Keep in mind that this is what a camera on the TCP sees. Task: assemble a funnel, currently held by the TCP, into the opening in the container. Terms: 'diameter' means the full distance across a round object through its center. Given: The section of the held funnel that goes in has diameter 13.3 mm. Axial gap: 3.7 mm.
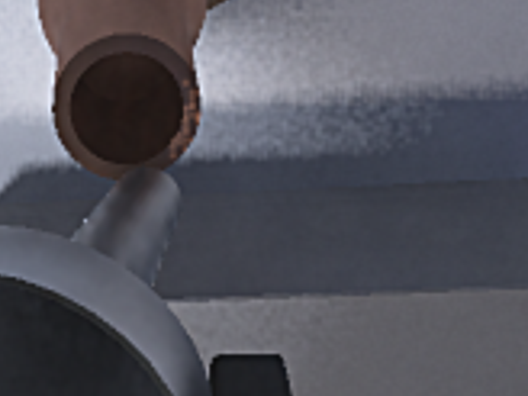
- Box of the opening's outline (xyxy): [69, 52, 183, 164]
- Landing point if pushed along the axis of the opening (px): (146, 190)
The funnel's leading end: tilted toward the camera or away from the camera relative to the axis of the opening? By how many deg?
Away, 6°
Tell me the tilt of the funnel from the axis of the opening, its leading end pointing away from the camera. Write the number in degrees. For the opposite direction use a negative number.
+6
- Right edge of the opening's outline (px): (183, 106)
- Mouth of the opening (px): (126, 110)
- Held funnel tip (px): (147, 201)
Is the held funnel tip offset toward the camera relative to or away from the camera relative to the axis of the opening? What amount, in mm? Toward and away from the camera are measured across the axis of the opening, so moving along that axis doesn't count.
Away, 12.6 mm
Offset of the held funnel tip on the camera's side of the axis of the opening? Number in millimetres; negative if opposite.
-12.6
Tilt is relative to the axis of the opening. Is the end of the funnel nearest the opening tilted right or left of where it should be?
right
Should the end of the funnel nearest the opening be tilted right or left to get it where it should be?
left
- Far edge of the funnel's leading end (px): (148, 235)
